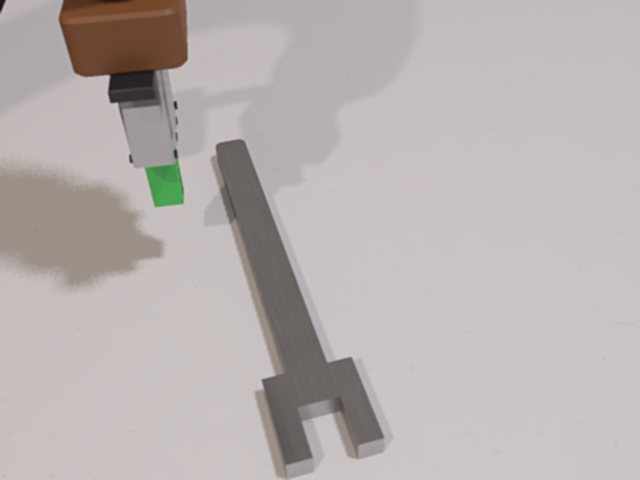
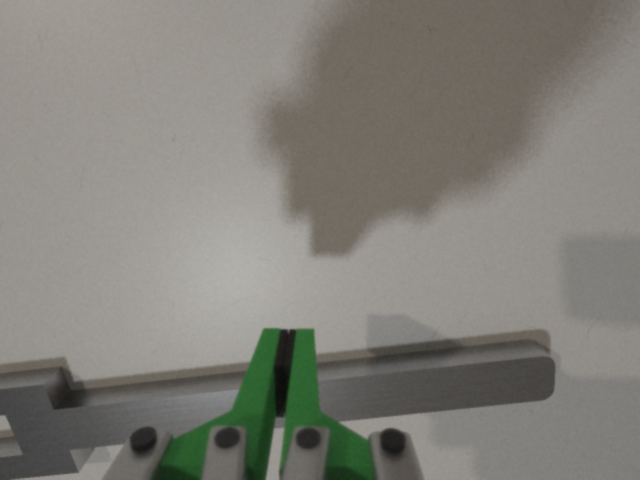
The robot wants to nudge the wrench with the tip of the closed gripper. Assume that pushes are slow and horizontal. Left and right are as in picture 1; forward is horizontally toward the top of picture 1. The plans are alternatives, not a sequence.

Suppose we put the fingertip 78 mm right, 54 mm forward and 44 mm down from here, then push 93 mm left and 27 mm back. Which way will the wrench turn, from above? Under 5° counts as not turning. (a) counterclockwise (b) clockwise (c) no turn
a

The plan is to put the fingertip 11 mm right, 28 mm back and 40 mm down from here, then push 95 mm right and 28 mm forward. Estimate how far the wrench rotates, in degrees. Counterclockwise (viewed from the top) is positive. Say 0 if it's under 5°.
-30

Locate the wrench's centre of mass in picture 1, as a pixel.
(276, 283)

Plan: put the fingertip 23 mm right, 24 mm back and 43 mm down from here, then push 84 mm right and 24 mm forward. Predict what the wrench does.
It slides, and turns clockwise by about 30° (seen from above).

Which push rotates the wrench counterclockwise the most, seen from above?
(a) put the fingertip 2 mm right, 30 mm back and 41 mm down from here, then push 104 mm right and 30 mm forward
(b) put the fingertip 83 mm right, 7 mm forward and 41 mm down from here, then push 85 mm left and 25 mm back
(b)

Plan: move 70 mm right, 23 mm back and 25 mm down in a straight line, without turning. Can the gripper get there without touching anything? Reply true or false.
true

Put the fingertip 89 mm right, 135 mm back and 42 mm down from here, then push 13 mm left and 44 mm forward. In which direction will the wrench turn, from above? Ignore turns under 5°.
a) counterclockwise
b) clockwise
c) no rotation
c

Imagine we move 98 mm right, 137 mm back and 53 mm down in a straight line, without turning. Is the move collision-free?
No.

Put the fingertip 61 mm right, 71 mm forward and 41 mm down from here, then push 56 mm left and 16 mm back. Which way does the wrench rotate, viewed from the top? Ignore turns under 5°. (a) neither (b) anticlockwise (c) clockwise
b
